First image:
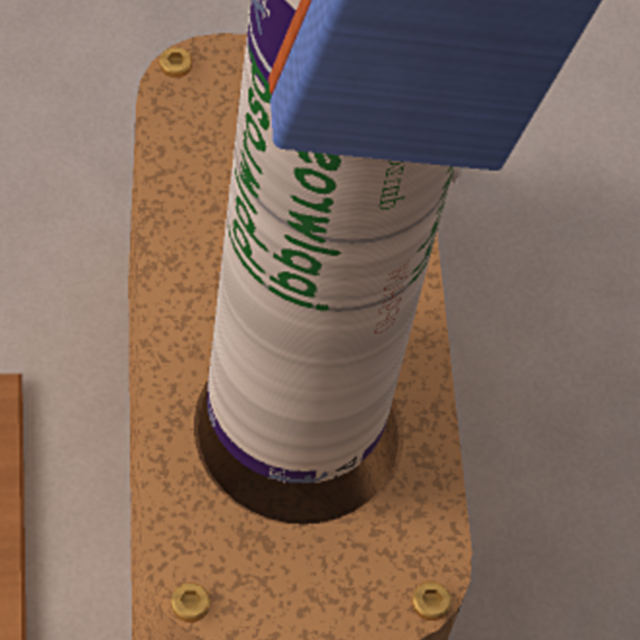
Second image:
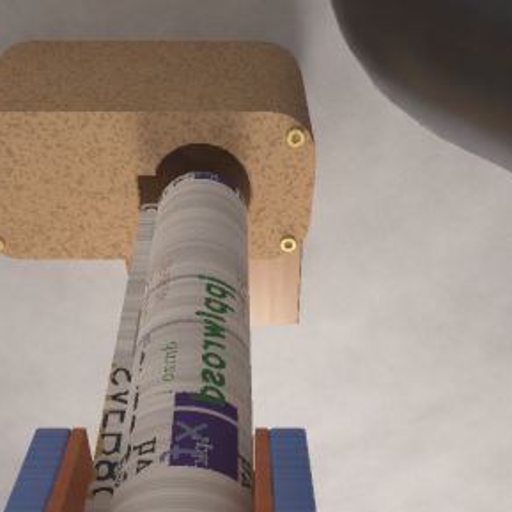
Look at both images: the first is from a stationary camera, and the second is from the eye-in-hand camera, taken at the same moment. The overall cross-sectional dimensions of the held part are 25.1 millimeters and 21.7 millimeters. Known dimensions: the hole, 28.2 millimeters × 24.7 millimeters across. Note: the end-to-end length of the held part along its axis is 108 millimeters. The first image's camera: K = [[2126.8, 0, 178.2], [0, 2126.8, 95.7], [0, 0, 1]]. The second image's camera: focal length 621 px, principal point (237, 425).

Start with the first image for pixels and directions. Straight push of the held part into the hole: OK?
Yes. It's lined up and straight, so guide it straight in.
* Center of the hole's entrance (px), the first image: (298, 428)
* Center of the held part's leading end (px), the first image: (297, 399)
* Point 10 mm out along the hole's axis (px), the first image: (306, 390)
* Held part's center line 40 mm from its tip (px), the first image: (331, 221)
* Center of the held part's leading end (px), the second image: (202, 214)
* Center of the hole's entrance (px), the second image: (201, 193)
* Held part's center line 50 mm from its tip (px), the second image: (193, 353)
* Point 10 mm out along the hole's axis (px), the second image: (200, 214)
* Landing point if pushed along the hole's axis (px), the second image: (203, 196)
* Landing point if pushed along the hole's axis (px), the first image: (291, 432)
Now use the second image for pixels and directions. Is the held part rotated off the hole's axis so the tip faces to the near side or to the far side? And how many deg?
0.0°
